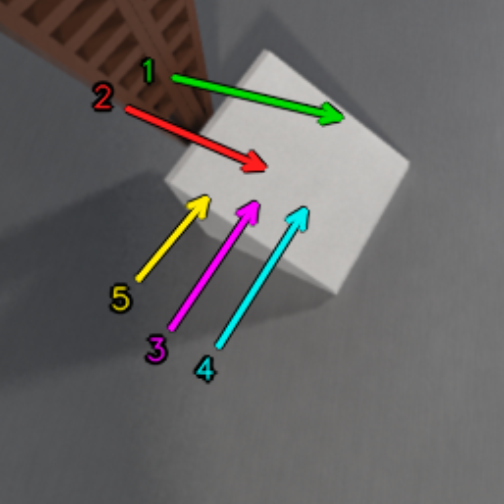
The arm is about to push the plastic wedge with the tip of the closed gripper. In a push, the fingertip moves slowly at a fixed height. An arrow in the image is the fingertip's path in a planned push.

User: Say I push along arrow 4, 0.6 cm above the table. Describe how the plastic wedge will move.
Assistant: It slides, and turns counterclockwise by about 15° (seen from above).

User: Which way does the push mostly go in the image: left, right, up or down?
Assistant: up

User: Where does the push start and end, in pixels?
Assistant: From (218, 345) to (304, 210)
